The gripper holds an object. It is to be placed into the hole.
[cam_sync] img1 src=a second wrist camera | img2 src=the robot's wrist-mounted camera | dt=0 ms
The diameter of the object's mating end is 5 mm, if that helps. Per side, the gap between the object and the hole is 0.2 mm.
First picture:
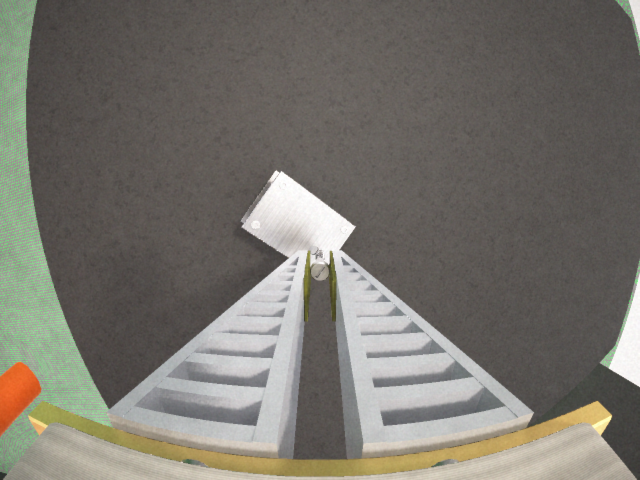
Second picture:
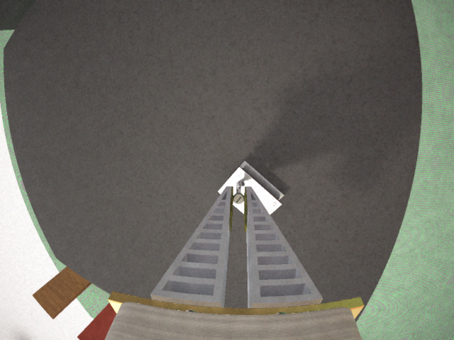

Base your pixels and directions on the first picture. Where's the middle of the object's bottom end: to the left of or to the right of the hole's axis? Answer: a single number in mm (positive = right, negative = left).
+3
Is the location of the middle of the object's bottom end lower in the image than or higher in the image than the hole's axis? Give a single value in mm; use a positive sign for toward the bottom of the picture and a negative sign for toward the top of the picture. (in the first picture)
+1
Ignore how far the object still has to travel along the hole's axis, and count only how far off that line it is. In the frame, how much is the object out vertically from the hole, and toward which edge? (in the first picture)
1 mm, toward the bottom edge
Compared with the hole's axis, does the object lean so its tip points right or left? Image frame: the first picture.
Right
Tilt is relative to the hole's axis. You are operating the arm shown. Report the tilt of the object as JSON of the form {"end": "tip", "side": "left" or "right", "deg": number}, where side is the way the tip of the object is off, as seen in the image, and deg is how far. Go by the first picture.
{"end": "tip", "side": "right", "deg": 16}
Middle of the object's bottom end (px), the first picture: (320, 253)
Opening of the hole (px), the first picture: (314, 250)
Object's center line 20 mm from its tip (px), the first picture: (320, 263)
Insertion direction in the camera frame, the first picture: [-0.28, -0.23, 0.93]
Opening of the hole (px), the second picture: (242, 184)
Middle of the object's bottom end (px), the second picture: (238, 183)
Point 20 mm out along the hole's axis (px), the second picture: (236, 192)
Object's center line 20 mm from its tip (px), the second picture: (238, 192)
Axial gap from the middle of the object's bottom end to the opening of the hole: 2 mm
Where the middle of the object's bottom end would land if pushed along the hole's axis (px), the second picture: (239, 182)
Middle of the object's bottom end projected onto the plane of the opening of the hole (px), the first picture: (319, 252)
